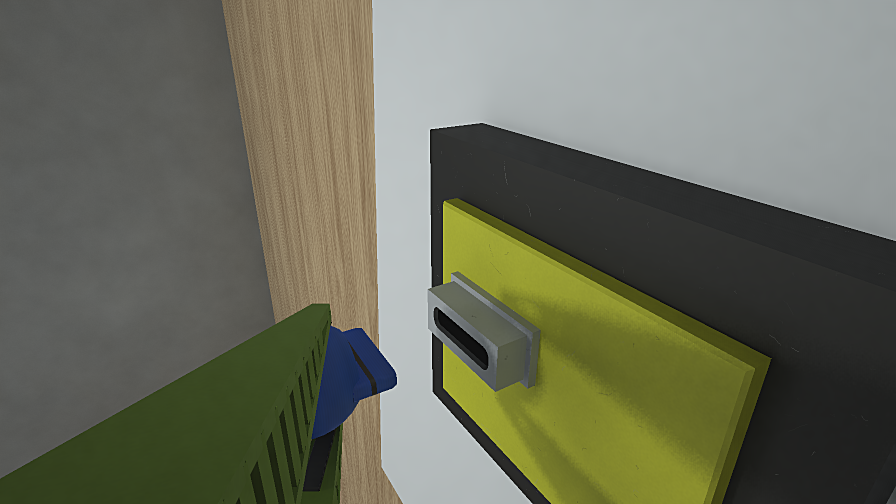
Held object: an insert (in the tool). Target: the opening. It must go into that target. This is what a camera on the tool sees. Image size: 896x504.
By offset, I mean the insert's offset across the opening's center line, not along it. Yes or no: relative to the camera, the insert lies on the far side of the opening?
Yes

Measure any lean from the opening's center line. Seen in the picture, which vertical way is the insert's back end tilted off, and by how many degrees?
Up, 1.7°

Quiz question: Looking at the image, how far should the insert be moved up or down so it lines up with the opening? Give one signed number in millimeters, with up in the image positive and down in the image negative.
-3 mm

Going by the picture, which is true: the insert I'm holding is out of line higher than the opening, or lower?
higher

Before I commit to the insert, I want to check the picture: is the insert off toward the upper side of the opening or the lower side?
It's off toward the upper side in the picture.
